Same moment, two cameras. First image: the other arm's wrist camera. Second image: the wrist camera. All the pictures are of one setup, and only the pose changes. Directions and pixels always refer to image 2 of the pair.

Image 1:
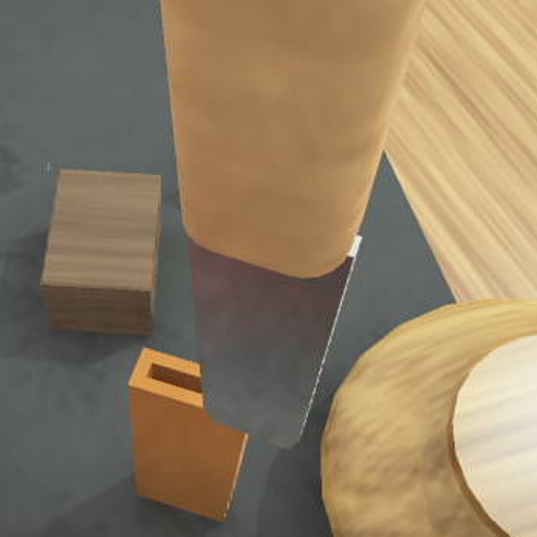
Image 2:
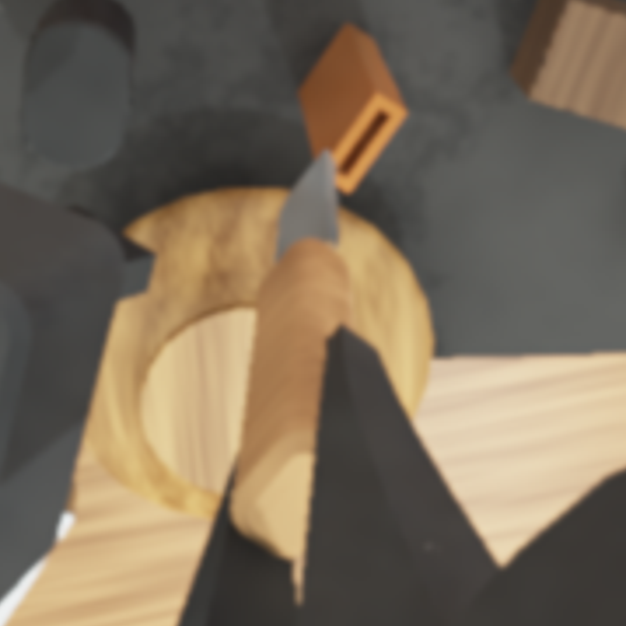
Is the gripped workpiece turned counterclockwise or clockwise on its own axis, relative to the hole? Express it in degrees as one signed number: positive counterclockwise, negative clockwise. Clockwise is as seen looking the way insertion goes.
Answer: -4
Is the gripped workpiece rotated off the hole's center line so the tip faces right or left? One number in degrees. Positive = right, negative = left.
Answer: 3
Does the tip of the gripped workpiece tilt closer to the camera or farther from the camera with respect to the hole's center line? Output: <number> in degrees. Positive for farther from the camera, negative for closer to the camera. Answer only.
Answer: 8
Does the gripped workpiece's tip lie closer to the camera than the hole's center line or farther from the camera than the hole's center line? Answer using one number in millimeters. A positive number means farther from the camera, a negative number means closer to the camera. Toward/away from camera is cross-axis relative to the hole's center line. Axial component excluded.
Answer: 3.2
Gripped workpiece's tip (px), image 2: (307, 175)
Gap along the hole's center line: 1.2 mm

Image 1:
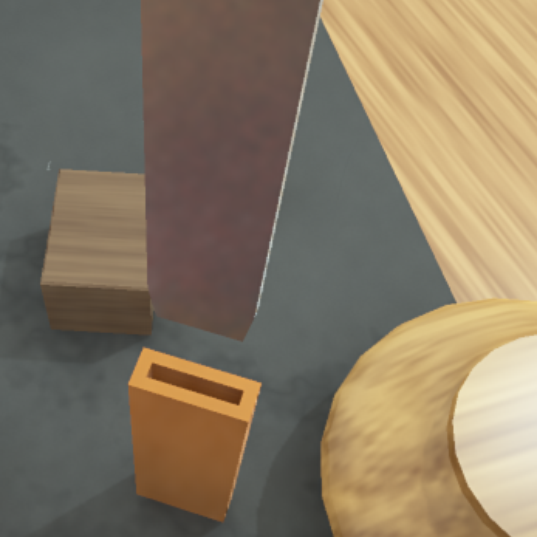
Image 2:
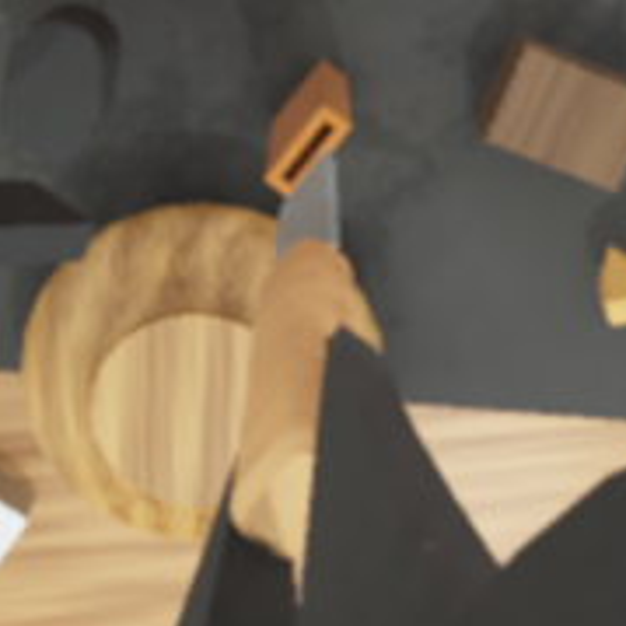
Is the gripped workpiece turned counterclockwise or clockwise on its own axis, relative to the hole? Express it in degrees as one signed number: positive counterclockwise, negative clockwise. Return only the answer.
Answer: 0
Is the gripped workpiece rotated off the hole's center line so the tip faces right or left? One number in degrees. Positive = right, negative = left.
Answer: 0
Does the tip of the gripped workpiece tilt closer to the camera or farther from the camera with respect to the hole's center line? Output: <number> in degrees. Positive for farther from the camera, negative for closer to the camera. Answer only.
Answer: 0
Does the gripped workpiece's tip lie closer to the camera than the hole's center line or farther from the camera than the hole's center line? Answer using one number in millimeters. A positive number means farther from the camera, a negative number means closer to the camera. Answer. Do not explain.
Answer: 0.0
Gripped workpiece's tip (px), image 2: (307, 175)
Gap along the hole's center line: 19.1 mm

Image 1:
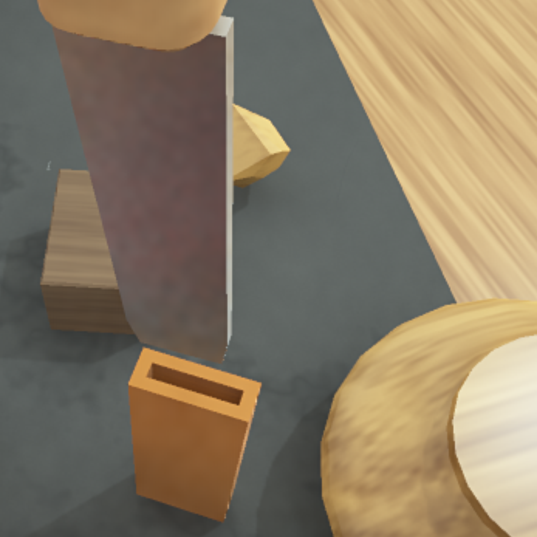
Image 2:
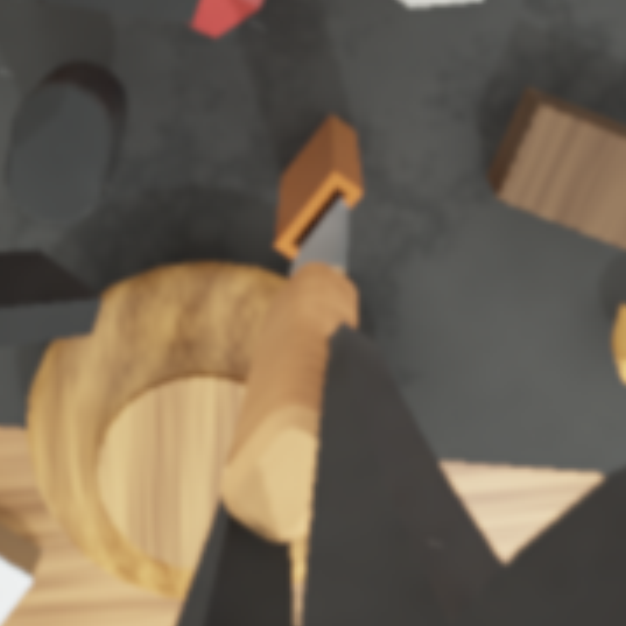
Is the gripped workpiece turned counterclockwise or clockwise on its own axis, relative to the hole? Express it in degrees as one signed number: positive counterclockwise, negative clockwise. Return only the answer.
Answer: 0
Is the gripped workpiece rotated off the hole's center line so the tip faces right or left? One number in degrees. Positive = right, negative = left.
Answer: 2
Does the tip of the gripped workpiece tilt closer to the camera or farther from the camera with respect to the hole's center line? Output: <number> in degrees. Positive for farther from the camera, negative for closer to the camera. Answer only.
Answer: 6
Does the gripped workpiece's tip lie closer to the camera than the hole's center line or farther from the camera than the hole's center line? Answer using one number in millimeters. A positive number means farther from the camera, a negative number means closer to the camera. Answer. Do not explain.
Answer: -2.7
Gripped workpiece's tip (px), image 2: (322, 224)
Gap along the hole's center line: 11.9 mm

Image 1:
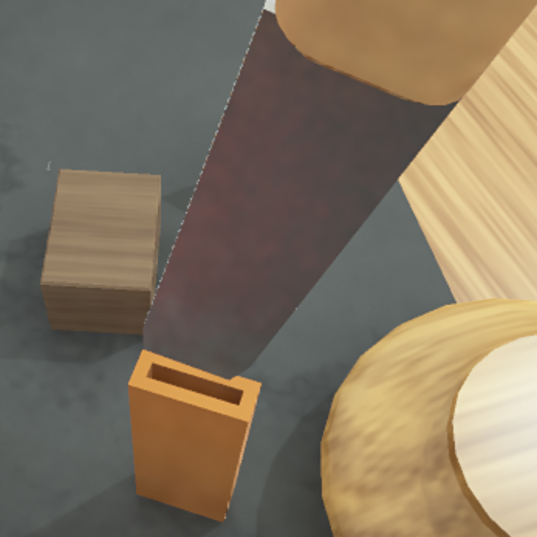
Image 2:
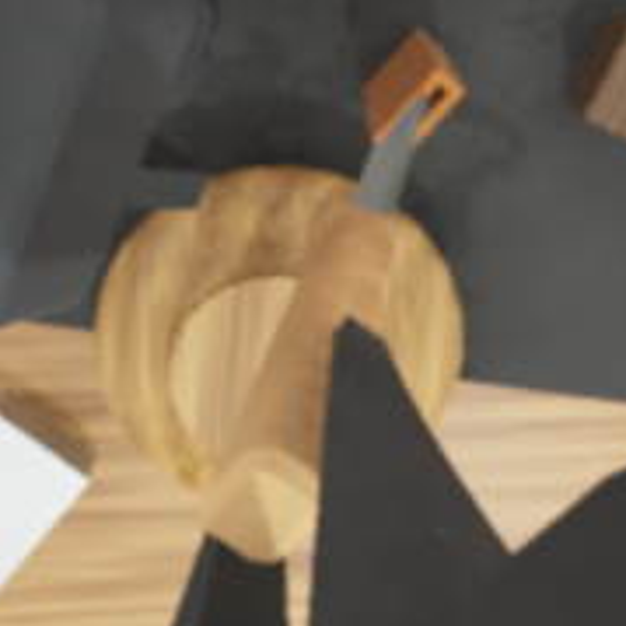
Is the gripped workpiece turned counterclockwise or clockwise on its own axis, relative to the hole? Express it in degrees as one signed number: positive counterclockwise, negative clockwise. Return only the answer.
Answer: 3
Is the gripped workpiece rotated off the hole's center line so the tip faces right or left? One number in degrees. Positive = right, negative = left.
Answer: 11
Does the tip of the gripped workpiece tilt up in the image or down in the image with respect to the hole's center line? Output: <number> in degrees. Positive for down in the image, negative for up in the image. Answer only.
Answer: -7
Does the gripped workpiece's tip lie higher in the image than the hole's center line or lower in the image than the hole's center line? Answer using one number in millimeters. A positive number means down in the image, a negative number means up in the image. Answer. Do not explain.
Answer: -4.3
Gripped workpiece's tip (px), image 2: (403, 117)
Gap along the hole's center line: 18.2 mm

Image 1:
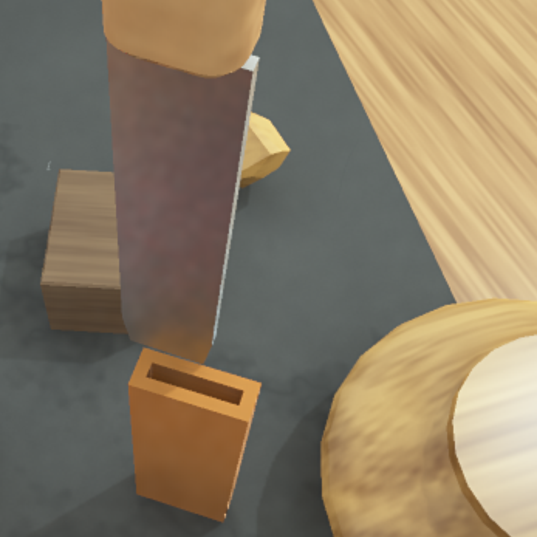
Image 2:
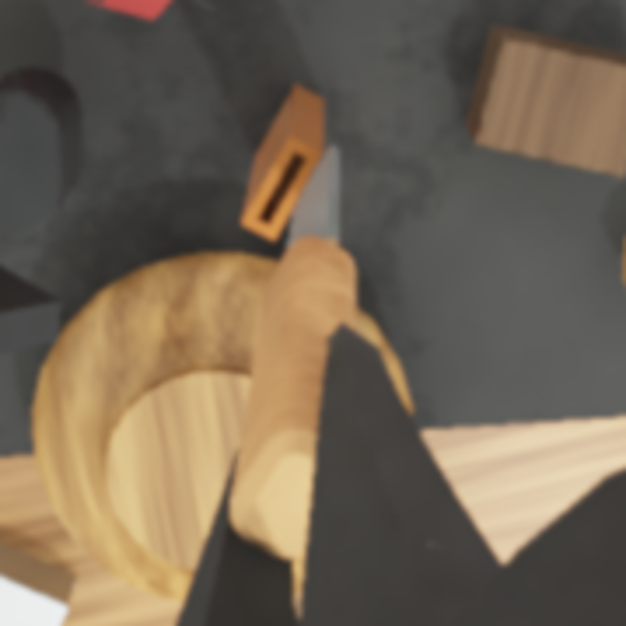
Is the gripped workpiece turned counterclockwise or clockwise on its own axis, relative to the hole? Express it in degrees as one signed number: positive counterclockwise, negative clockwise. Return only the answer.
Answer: -1
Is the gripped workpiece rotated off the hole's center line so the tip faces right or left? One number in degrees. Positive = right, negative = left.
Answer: 1
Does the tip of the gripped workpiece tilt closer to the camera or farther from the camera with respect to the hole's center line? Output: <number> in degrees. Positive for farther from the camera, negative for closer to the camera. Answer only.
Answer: -1
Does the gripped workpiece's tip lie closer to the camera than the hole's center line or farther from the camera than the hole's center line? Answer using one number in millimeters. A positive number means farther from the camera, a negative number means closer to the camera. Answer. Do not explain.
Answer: -4.4
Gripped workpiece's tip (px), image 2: (316, 173)
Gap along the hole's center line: 0.3 mm
